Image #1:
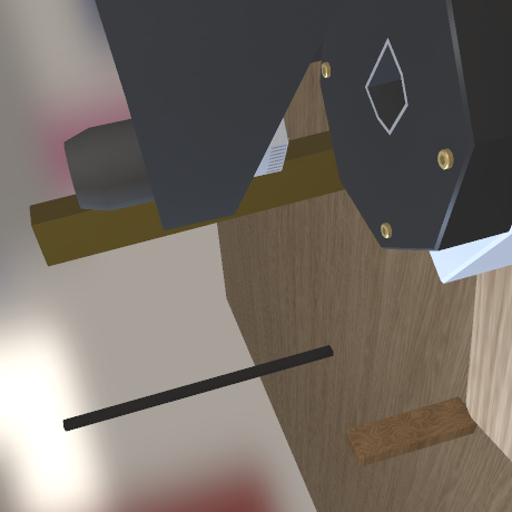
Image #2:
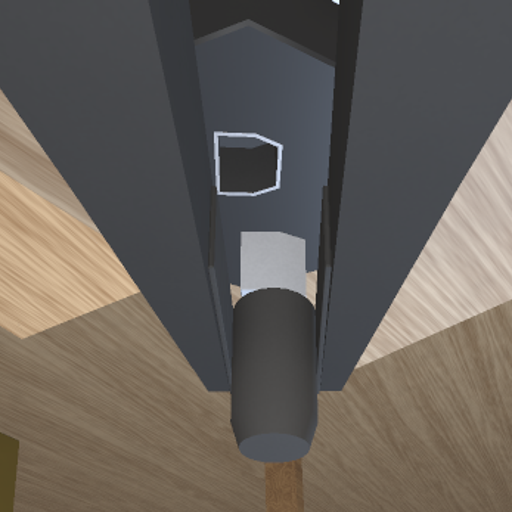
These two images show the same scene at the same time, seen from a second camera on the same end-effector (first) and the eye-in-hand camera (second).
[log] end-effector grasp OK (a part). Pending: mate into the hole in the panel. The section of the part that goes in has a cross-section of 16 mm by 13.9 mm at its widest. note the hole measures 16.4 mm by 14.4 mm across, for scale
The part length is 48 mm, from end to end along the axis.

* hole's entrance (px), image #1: (387, 92)
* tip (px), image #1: (277, 131)
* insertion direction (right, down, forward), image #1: [0.96, -0.26, 0.08]
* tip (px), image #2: (274, 256)
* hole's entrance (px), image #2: (248, 166)
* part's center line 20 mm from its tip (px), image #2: (274, 332)
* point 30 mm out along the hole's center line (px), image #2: (250, 267)
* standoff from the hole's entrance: 30.2 mm
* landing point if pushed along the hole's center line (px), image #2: (270, 153)
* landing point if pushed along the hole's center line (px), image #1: (400, 100)
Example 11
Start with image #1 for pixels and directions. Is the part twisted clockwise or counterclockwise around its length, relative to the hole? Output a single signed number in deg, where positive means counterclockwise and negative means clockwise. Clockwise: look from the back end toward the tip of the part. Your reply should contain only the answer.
4
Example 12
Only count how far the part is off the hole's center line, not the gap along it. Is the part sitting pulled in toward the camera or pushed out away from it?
Pulled in toward the camera, 6.0 mm.
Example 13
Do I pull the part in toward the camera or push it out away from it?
Push it out away from the camera, 6.0 mm.
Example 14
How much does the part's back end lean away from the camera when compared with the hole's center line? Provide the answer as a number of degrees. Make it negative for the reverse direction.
1
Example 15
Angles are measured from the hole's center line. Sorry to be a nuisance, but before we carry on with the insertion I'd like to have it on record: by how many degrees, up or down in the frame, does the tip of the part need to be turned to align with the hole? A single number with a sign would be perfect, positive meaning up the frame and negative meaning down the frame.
+2°
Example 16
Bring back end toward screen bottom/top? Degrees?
Toward screen bottom, 2°
